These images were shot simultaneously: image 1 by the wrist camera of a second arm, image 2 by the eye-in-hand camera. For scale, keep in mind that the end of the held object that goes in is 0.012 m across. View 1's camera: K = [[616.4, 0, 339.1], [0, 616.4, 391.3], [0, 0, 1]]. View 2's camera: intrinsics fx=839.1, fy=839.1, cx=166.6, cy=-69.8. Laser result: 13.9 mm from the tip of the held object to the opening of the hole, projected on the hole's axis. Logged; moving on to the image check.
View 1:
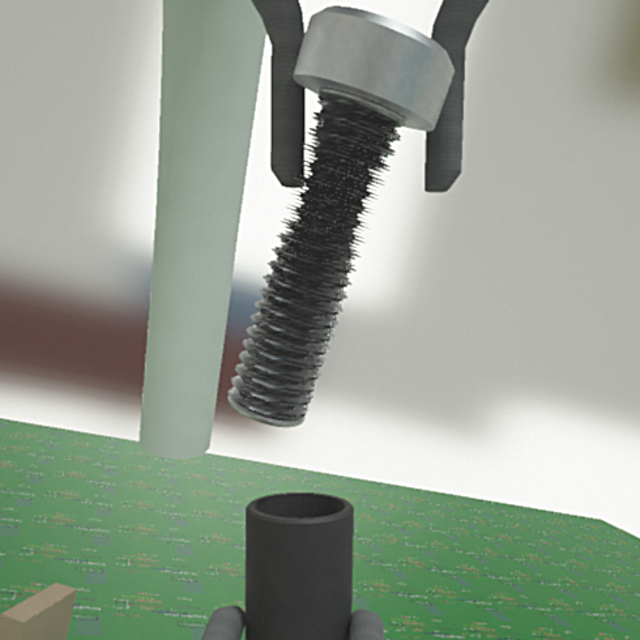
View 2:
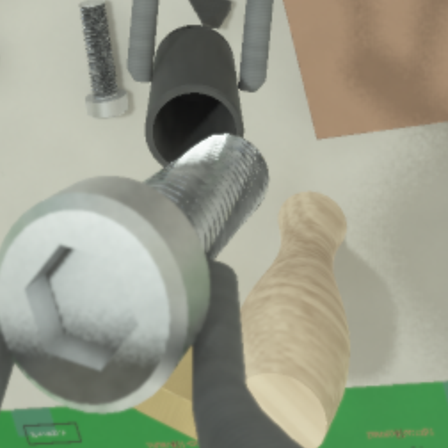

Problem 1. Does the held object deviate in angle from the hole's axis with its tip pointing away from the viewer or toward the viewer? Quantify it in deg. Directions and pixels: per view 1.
away, 14°
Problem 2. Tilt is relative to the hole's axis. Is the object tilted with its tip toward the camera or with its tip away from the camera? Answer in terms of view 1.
It's tilted 14° with its tip away from the camera.
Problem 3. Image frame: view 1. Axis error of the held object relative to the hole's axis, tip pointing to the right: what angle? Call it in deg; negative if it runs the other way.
-17
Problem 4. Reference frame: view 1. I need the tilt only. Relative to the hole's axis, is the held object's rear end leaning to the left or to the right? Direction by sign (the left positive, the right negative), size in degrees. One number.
-17
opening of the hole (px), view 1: [300, 504]
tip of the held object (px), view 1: [266, 410]
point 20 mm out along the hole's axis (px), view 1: [301, 368]
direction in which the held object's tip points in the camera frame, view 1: [-0.32, 0.90, 0.28]
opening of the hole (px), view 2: [194, 132]
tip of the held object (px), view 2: [229, 174]
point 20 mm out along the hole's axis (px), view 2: [194, 193]
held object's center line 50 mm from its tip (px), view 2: [82, 304]
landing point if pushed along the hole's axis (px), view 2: [226, 133]
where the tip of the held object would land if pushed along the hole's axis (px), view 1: [265, 504]
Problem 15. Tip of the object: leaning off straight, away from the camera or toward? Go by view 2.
Away
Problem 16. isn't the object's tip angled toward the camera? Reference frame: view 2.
no
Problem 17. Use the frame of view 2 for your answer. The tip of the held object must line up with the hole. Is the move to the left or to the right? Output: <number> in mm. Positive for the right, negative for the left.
-5
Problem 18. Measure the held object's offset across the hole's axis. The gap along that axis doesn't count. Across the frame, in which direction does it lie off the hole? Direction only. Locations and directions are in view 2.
right
